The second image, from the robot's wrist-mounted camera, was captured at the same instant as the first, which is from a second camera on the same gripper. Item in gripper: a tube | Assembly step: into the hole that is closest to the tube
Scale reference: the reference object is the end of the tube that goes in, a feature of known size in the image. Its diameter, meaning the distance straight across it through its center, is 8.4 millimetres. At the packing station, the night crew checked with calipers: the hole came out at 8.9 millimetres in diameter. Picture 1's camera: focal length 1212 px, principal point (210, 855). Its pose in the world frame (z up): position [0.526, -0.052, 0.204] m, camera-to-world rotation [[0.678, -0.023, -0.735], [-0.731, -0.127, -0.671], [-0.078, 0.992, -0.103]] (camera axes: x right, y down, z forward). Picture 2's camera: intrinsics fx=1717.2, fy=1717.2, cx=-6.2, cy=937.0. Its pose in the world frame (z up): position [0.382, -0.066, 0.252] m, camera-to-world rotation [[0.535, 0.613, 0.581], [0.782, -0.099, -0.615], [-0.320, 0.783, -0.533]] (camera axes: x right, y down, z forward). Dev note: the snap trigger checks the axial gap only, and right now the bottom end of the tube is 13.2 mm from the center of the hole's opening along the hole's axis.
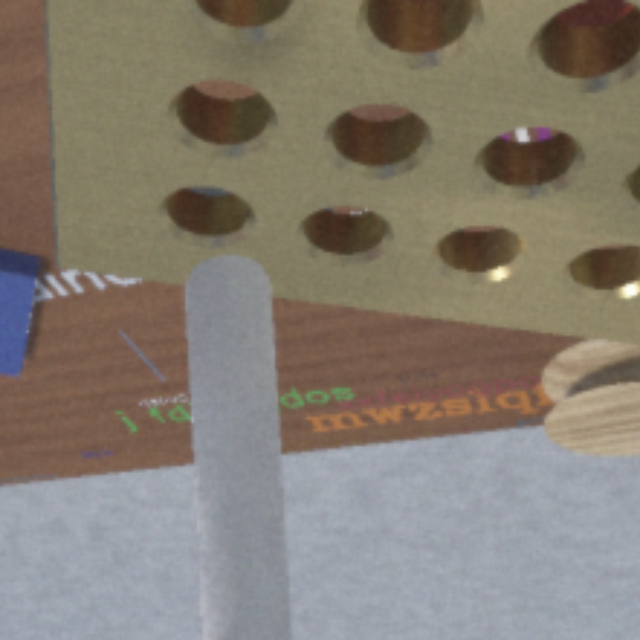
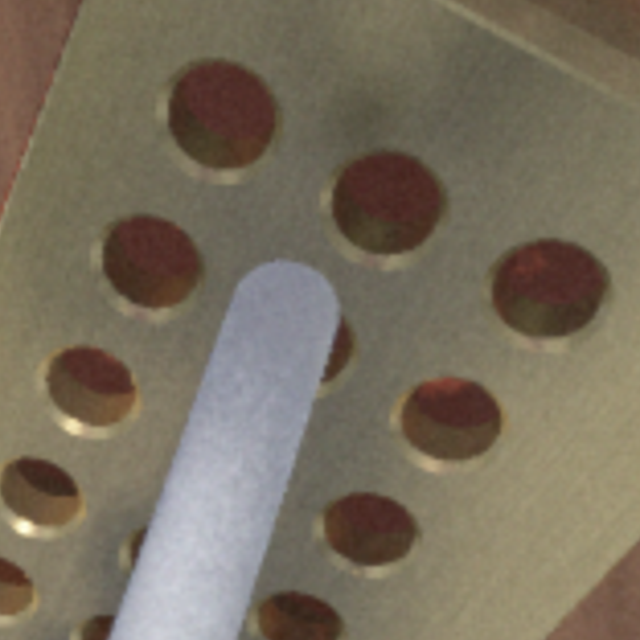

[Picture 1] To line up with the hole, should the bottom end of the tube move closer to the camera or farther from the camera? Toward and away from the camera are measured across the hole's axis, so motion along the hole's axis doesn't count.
closer
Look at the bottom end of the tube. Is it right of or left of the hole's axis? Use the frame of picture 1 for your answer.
right
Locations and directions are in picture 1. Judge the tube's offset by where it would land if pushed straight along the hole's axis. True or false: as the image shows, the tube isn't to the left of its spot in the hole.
True
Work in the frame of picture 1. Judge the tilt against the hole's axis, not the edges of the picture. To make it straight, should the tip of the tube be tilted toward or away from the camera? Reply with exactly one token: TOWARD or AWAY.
TOWARD
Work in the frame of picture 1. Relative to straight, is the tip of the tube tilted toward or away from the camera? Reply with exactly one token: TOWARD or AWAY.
AWAY
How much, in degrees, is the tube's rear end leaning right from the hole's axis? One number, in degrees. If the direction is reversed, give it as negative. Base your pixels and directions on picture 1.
+7
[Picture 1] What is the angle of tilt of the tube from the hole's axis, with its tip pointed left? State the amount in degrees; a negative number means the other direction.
+7
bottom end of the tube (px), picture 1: (227, 279)
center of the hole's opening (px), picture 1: (222, 120)
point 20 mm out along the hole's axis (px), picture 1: (205, 319)
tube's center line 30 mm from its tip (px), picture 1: (244, 572)
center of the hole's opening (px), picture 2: (383, 211)
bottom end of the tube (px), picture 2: (288, 301)
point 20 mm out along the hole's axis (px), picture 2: (330, 360)
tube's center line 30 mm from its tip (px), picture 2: (186, 599)
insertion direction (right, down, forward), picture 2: [0.32, -0.78, 0.53]
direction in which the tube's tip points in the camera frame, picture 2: [0.31, -0.85, 0.42]
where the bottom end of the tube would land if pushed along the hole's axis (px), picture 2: (325, 206)
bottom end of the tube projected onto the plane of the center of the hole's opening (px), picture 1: (237, 153)
